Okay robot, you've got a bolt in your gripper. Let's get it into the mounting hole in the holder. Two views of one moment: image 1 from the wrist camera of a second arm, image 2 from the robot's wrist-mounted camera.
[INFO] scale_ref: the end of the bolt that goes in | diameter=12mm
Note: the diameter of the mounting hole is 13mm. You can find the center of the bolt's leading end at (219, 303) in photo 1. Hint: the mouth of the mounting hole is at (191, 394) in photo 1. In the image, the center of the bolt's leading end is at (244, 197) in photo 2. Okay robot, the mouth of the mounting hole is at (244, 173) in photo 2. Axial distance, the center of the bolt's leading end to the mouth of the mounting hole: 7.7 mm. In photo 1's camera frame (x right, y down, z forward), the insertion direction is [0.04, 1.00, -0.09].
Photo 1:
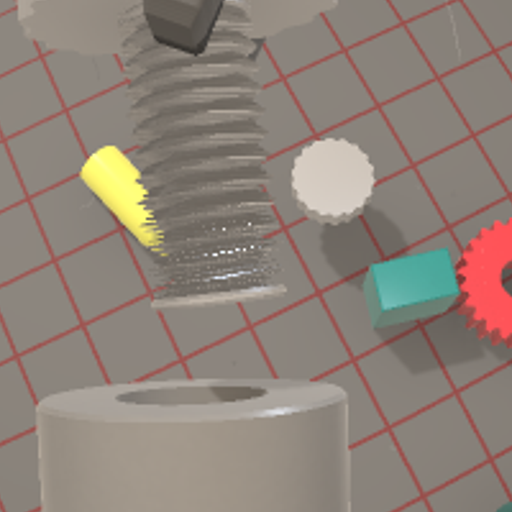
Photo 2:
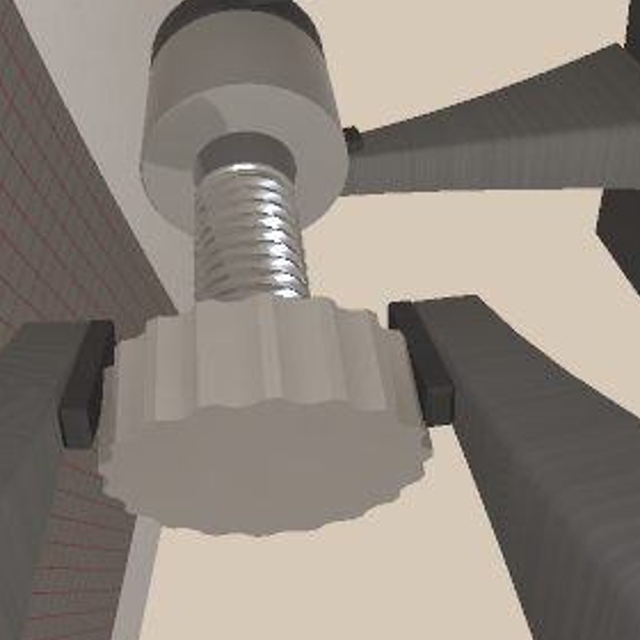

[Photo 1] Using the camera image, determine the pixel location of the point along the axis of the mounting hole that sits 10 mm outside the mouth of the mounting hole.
(186, 276)

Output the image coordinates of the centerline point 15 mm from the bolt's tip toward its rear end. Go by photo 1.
(197, 128)

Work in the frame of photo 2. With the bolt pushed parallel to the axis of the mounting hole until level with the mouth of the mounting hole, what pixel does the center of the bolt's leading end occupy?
(242, 156)

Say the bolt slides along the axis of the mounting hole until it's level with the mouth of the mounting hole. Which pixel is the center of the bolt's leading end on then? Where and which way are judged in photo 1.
(222, 393)

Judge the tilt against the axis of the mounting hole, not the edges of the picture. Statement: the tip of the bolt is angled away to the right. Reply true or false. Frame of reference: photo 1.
true

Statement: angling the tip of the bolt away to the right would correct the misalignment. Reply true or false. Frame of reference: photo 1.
false
